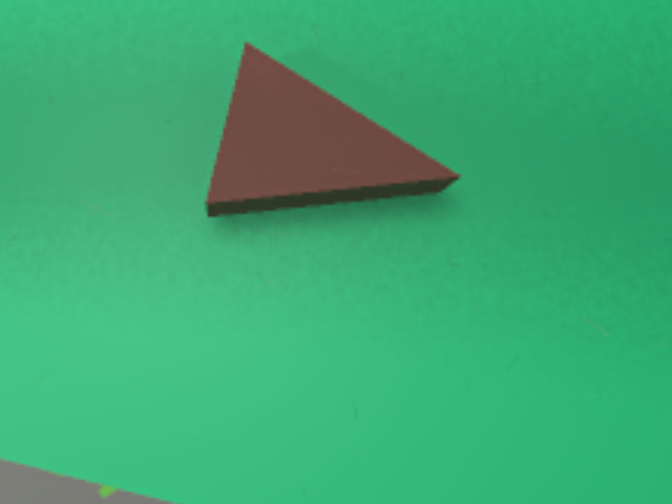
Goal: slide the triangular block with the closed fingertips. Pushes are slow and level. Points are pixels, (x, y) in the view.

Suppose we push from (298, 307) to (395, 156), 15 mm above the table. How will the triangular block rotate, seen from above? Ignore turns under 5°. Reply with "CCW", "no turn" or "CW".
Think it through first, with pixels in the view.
In the view, it goes mostly up.
The center of mass is at (300, 150).
The push's line passes right of the center of mass.
Pushing up, right of the center of mass, turns it counterclockwise.
Answer: CCW
